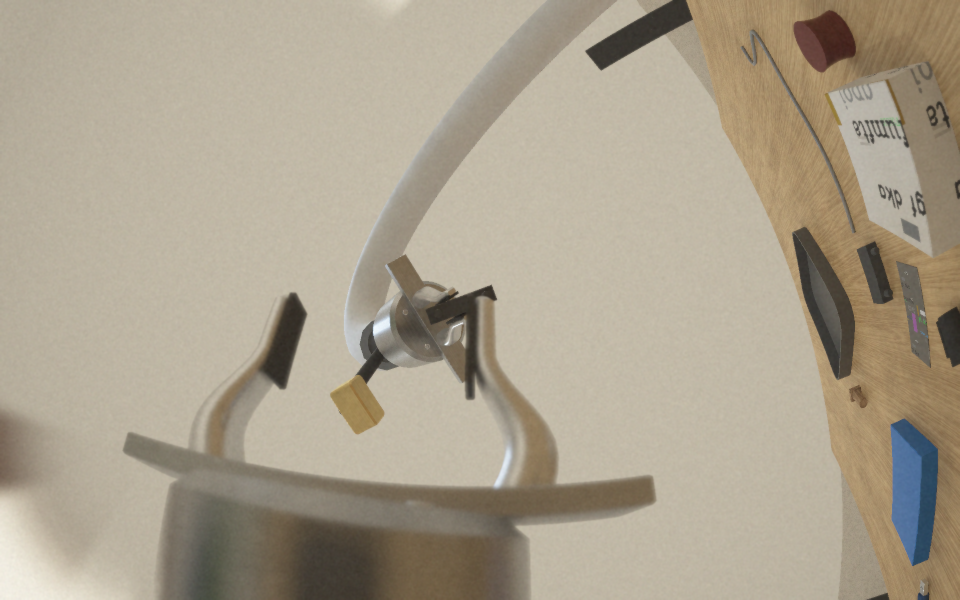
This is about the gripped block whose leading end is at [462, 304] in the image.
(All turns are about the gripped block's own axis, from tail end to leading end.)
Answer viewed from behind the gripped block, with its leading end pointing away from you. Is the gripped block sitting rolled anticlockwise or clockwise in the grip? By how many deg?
anticlockwise, 12°
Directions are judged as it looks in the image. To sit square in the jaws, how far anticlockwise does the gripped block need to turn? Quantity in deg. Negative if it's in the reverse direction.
12
